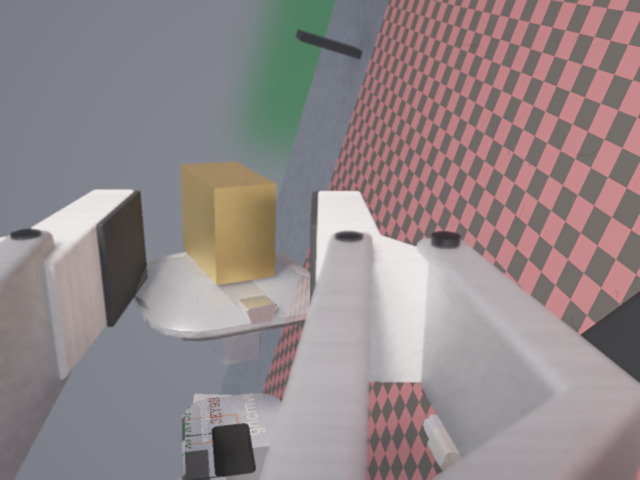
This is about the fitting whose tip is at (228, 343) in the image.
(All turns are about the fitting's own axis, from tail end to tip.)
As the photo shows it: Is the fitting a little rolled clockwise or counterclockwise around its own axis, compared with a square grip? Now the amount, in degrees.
counterclockwise, 27 deg
